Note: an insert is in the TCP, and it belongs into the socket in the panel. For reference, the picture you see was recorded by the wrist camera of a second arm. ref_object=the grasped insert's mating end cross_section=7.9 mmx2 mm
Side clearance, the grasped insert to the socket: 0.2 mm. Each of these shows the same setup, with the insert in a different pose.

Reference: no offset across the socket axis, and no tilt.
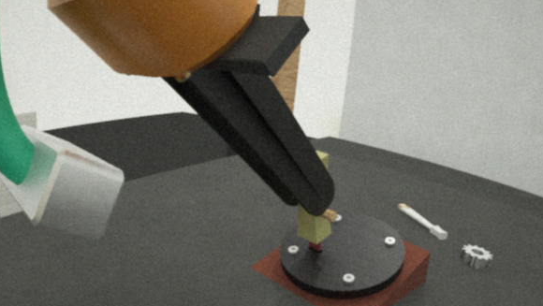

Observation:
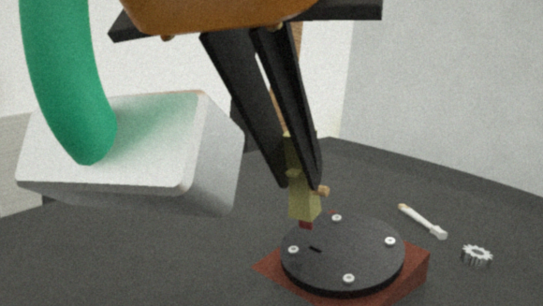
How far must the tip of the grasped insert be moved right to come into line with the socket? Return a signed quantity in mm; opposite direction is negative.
+4.4
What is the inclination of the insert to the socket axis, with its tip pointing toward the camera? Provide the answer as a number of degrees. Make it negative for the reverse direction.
+2
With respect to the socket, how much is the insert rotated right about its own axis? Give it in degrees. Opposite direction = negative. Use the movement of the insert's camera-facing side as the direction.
+14
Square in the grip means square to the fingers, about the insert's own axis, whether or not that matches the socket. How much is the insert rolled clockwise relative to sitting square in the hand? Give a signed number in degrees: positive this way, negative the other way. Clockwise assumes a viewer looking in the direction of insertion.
+13
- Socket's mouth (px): [315, 249]

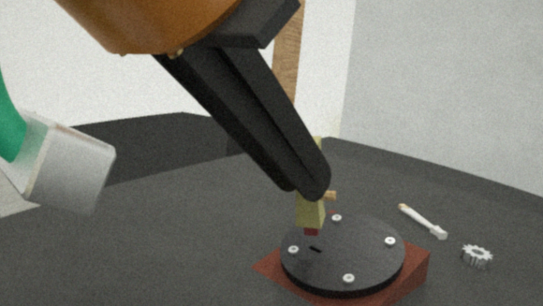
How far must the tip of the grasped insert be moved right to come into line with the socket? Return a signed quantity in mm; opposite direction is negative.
+1.6
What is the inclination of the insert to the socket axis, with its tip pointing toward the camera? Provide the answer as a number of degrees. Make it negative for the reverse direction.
0
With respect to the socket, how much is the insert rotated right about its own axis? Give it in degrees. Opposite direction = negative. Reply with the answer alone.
+28
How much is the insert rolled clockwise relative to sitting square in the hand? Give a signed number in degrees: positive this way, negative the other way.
-28
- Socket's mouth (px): [315, 249]

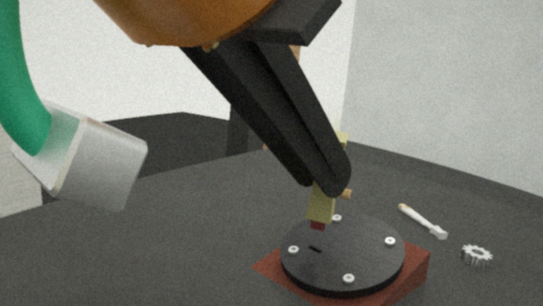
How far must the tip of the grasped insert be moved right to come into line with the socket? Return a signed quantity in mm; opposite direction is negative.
-1.6
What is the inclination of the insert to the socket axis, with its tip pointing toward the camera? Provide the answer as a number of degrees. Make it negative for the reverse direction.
0
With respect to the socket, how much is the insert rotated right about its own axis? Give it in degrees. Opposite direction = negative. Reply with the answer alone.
+28
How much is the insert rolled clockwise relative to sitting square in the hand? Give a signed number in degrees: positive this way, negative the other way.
-28
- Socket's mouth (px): [315, 249]

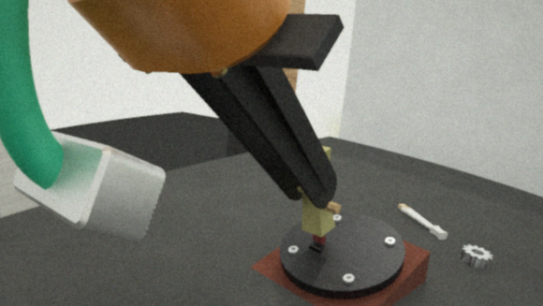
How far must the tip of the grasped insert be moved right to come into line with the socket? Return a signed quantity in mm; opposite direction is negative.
-2.5
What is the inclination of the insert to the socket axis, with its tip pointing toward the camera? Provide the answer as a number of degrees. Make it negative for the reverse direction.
+2
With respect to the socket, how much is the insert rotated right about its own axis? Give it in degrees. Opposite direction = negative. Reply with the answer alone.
+3
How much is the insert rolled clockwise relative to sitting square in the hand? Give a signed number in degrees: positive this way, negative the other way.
+4
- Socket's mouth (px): [315, 249]

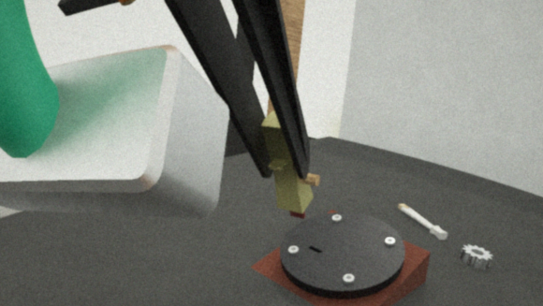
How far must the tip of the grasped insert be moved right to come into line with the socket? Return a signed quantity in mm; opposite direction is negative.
+7.9
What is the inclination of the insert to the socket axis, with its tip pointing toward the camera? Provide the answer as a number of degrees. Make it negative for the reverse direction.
-8
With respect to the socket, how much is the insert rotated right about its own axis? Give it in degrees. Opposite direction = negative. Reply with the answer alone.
+15
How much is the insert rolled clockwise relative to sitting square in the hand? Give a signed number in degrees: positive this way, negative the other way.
+15
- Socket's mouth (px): [315, 249]

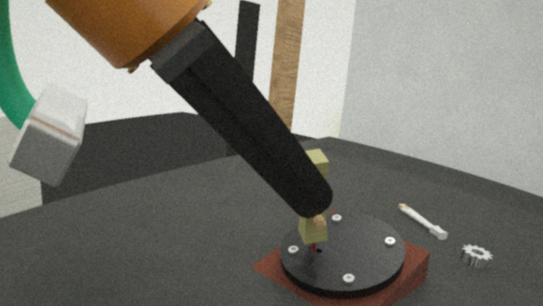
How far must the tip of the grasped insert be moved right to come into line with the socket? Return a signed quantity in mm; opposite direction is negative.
+1.4
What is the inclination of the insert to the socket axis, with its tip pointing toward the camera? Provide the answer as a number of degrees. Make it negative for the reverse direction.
-2
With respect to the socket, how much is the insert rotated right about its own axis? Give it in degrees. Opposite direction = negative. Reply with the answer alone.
-33
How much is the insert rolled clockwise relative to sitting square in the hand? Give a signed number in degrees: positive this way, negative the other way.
+7
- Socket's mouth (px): [315, 249]
